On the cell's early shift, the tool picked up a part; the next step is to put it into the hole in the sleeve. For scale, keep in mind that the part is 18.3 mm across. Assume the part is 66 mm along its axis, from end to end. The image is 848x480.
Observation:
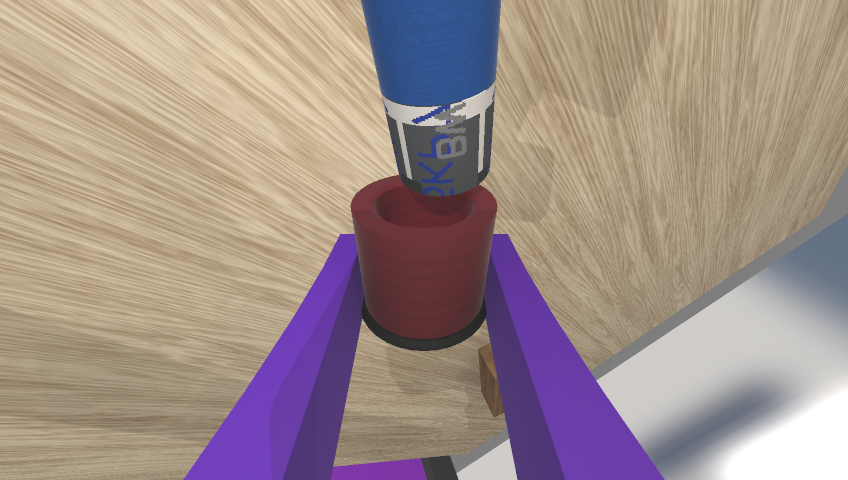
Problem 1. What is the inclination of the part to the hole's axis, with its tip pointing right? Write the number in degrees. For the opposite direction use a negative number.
6
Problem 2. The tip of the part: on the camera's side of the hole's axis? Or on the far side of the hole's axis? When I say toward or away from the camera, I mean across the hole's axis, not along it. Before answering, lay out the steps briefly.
Tip at (443, 167), hole at (424, 199)
Gap along the axis ≈ 3.9 mm
Pushed straight in, it lands at (443, 185)
Its miss has a component of 14.7 px away from the camera
Scale that way ≈ 2.16 px/mm
Offset = 14.7 / 2.16 = 6.8 mm
Final answer: Far side
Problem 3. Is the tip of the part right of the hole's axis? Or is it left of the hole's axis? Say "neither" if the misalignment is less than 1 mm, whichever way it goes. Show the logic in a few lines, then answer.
Tip at (443, 167), hole at (424, 199)
Gap along the axis ≈ 3.9 mm
Pushed straight in, it lands at (443, 185)
Its miss has a component of 18.7 px right
Scale that way ≈ 4.99 px/mm
Offset = 18.7 / 4.99 = 3.7 mm
Final answer: Right
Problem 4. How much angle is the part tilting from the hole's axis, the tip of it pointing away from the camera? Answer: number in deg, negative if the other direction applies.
16
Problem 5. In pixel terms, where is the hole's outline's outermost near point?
(421, 225)
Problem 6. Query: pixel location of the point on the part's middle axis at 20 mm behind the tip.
(435, 57)
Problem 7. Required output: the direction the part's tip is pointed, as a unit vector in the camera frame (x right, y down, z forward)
[0.11, 0.64, 0.76]
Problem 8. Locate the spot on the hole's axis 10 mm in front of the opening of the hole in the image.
(424, 147)
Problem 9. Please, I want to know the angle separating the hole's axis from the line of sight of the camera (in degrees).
63°
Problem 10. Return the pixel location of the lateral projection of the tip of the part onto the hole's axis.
(424, 180)
